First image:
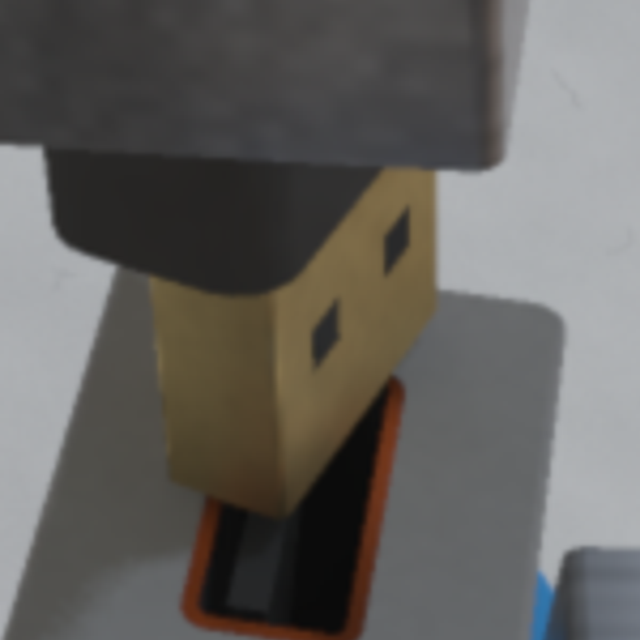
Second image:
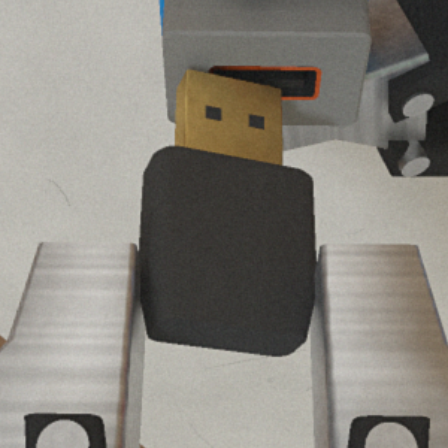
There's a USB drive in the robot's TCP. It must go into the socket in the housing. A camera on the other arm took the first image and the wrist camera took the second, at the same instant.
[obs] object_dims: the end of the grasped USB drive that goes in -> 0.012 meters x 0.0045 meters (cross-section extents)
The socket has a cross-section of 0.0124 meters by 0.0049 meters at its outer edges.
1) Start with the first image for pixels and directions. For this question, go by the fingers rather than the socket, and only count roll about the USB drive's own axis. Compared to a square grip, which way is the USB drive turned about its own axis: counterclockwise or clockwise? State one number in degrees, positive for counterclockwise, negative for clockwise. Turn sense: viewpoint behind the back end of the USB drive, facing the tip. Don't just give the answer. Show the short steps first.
Across its tip, its midline runs from (249, 377) to (365, 414)
Square in the fingers, that would run from (242, 391) to (371, 400)
So it's rolled about 19° clockwise
=> -19
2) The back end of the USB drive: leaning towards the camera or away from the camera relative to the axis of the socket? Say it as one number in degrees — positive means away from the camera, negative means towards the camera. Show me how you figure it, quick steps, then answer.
Tip at (307, 396)
10 mm back along its center line: (296, 165)
If it were straight, that would be at (328, 167)
The difference has a component of 0.3 px away from the camera
At about 19.17 px/mm, that's 0.3 / 19.17 = 0.0 mm
Its back end leans asin(0.0 / 10) = 0° that way
=> 0
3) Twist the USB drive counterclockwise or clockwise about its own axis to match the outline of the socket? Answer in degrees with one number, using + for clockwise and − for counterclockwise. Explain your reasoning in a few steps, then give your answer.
Across its tip, its midline runs from (249, 377) to (365, 414)
Matched to the socket, that would run from (242, 391) to (371, 400)
So it's rolled about 19° clockwise
=> -19
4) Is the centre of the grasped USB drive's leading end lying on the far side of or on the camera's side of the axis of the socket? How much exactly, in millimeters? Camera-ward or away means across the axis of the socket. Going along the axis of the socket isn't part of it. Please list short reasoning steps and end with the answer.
The first image: tip at (307, 396), socket at (297, 494)
The second image: tip at (229, 88), socket at (264, 83)
Let g be the gap along the axis, d the offset away from the first image's camera, and s the offset to the right in the first image
s ≈ 0.0 mm
In the first image it looks 3.4 mm out along the axis: 0.71 g + 0.7 d = 3.4
In the second image it looks -4.3 mm across the axis (right is positive): -1.0 d - 0.04 s = -4.3
Solving: g = 0.5 mm, d = 4.3 mm
=> 4.3 mm to the far side
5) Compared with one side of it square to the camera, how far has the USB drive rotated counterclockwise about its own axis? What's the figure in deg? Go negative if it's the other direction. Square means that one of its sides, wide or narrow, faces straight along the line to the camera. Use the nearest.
-29
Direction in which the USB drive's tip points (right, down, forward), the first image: [0.05, 0.73, 0.68]
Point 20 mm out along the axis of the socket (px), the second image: (266, 220)
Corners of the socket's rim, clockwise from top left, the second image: (212, 68), (317, 69), (314, 97), (213, 95)
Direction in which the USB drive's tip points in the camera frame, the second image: [0.01, -0.87, 0.49]
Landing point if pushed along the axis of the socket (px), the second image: (229, 84)
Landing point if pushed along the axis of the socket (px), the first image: (305, 408)
